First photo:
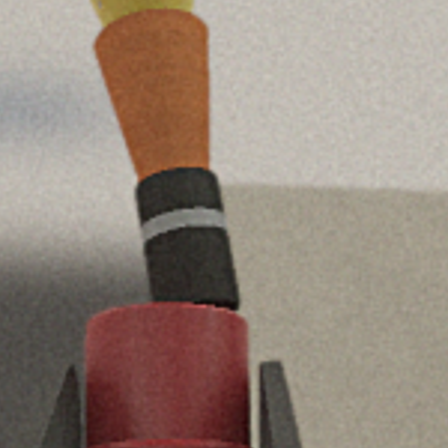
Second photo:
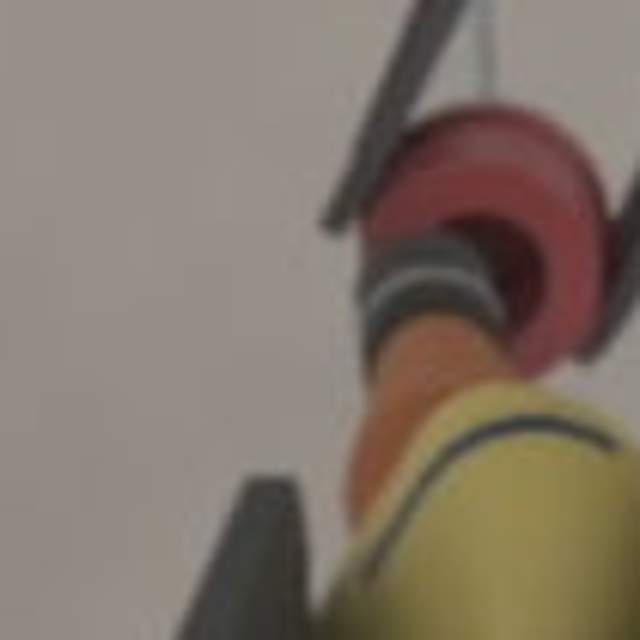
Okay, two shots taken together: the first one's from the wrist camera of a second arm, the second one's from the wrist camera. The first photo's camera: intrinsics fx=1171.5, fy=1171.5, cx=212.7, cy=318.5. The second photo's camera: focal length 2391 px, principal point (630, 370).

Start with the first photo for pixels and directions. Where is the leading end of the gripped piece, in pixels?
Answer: (198, 314)
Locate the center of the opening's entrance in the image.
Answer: (167, 323)
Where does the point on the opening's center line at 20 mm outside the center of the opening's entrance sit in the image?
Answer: (166, 187)
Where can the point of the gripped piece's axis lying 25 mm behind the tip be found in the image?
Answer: (170, 153)
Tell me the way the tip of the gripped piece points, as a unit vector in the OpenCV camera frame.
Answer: [0.17, 0.95, -0.28]
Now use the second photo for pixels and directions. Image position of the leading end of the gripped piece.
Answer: (422, 291)
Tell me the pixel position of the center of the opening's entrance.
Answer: (479, 279)
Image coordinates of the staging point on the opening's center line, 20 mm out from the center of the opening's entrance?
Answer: (472, 337)
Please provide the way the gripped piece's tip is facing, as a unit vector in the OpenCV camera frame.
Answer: [-0.15, -0.37, 0.92]
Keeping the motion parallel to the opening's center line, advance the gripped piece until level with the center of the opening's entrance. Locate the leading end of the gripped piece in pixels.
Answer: (423, 285)
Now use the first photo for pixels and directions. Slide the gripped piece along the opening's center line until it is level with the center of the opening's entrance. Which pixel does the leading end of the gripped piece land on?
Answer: (198, 328)
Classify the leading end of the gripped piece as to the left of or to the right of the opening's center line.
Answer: Right
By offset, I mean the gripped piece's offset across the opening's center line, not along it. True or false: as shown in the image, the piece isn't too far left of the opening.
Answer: True
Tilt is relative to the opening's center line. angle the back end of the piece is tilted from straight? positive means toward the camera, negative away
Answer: -2°
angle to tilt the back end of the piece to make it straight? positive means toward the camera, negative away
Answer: +2°
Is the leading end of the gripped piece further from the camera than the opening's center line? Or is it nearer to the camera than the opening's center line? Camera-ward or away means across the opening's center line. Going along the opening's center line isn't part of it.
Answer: Further
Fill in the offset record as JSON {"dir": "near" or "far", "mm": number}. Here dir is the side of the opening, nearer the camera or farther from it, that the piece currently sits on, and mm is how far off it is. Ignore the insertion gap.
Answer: {"dir": "far", "mm": 3}
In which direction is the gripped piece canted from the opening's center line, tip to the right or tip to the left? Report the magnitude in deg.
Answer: Right, 9 deg
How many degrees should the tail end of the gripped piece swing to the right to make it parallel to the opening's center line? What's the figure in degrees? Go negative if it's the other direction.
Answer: +9
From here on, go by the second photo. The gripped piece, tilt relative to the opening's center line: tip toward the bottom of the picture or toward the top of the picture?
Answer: Up
